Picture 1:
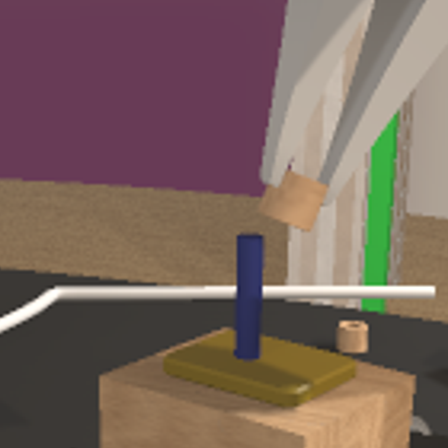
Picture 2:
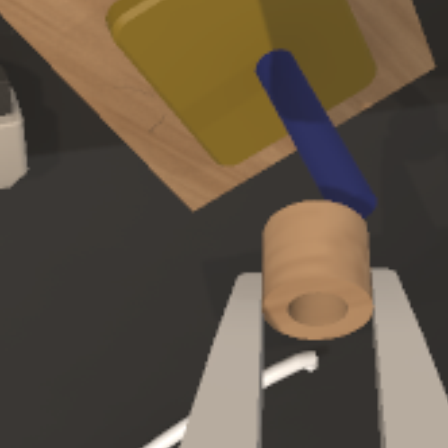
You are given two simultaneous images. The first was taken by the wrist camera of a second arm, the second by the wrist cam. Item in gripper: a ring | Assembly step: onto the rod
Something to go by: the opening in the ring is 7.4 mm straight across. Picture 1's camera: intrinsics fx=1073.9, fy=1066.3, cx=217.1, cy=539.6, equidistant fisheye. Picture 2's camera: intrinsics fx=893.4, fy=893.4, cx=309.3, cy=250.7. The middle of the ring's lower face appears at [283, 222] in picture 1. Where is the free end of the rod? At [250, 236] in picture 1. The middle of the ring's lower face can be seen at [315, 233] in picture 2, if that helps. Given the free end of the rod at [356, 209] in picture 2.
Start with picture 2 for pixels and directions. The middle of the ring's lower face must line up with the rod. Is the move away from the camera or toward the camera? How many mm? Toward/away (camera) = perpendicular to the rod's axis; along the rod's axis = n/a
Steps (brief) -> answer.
Picture 2: leading end at [315, 233], rod at [356, 209]
Picture 1: leading end at [283, 222], rod at [250, 236]
Let g be the gap along the axis, d the offset away from picture 2's camera, and s the offset to the right in picture 2
s ≈ -6.2 mm
In picture 2 it looks 0.1 mm out along the axis: 0.84 g + 0.54 d + 0.02 s = 0.1
In picture 1 it looks 7.6 mm across the axis (right is positive): -0.79 d - 0.62 s = 7.6
Solving: g = 3.3 mm, d = -4.8 mm
Answer: away, 4.8 mm
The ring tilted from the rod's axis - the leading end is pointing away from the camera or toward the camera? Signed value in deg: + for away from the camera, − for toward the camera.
10
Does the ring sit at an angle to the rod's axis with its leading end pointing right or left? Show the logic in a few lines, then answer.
Leading end at [315, 233]
10 mm back along its center line: [317, 296]
If it were straight, that would be at [347, 293]
The difference has a component of 27.1 px left
At about 8.09 px/mm, that's 27.1 / 8.09 = 3.3 mm
Its rear end leans asin(3.3 / 10) = 19° that way, so its leading end points right
Answer: right
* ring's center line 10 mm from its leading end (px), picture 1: [299, 183]
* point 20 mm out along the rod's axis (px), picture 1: [253, 153]
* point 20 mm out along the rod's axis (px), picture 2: [422, 327]
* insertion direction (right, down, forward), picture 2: [-0.39, -0.76, 0.53]
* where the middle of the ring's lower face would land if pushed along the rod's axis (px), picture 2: [305, 214]
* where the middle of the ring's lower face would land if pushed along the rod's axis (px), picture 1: [283, 235]
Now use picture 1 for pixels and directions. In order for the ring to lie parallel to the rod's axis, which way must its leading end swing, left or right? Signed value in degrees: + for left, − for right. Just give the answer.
-20
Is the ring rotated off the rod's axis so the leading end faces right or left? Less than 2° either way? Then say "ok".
left
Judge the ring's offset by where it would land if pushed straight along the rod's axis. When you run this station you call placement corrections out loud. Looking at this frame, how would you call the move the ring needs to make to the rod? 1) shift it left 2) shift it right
1
